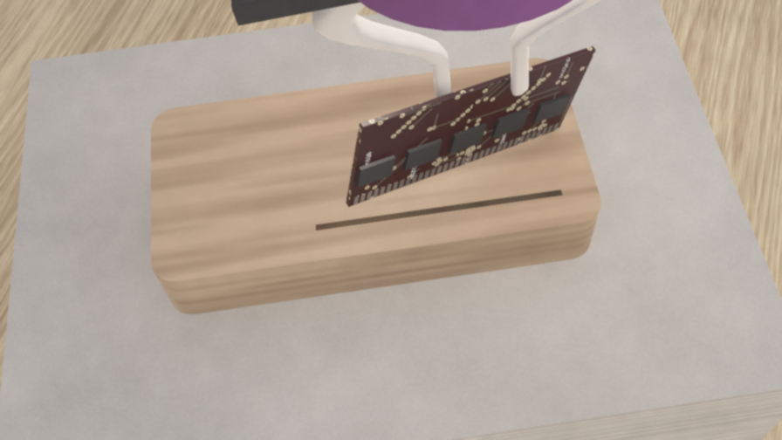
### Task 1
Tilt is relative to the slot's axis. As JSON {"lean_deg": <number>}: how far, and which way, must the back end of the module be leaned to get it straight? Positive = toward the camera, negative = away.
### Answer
{"lean_deg": 2}
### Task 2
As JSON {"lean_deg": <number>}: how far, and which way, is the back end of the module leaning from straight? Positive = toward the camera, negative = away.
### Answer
{"lean_deg": -2}
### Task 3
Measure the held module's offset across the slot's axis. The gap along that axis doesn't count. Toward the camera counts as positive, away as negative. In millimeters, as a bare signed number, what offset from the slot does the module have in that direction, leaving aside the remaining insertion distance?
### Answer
-11
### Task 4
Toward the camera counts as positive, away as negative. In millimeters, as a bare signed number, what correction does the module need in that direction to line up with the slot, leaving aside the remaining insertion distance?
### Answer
11
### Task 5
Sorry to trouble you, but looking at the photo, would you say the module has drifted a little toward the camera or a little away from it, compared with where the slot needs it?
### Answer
away
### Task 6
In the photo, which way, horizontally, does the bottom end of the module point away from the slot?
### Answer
Left
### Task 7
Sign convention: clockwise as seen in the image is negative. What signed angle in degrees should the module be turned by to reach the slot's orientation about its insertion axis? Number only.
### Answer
-21
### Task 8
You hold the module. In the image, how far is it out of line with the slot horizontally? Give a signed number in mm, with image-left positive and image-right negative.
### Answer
-5 mm
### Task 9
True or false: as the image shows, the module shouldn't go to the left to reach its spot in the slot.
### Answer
False
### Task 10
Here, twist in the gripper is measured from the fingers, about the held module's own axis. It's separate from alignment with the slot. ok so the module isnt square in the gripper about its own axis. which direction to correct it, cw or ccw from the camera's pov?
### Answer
cw
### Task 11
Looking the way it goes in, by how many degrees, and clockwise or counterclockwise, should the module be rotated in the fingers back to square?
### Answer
It should be rotated 21° clockwise back to square.
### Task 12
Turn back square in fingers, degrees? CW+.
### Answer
+21°
